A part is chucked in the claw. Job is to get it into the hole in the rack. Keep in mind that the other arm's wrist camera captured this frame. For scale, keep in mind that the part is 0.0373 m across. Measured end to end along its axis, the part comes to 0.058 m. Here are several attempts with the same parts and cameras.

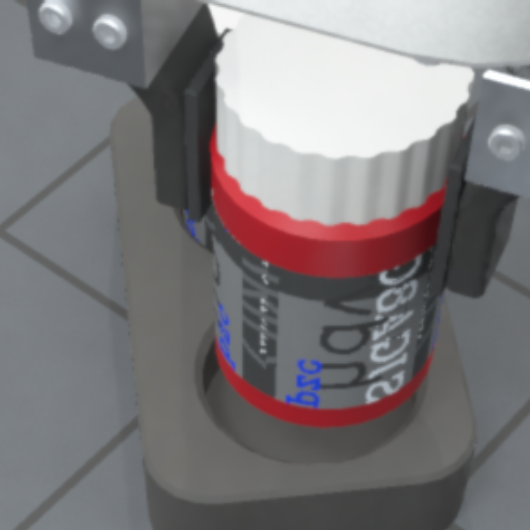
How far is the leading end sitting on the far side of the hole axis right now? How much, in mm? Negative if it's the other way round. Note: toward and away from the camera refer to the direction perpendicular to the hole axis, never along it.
-2.5
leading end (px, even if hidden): (323, 348)
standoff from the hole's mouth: 9.0 mm

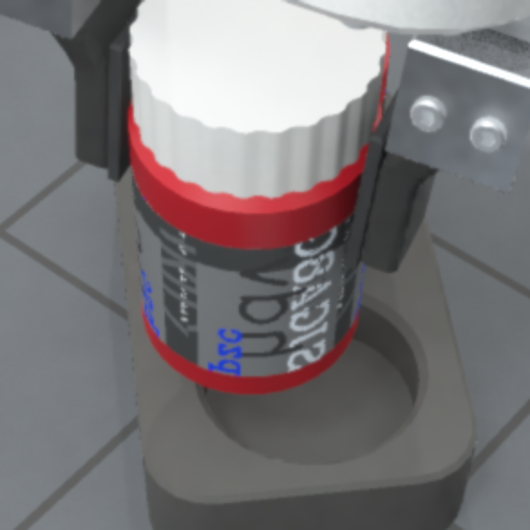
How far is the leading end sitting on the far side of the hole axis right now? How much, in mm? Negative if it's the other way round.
3.0
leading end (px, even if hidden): (250, 314)
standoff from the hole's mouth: 10.8 mm

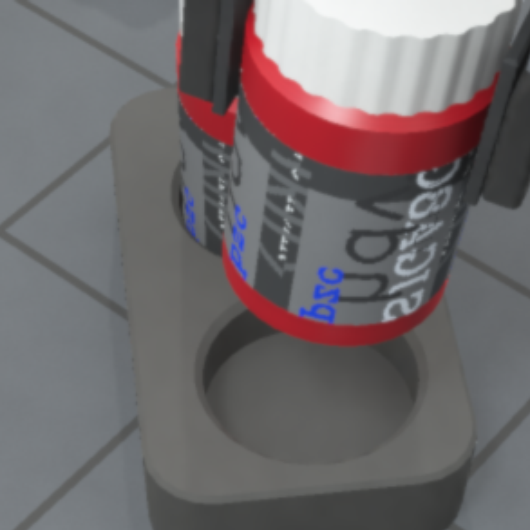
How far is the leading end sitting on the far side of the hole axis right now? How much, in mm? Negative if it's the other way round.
2.2
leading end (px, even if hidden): (333, 267)
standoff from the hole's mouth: 23.5 mm
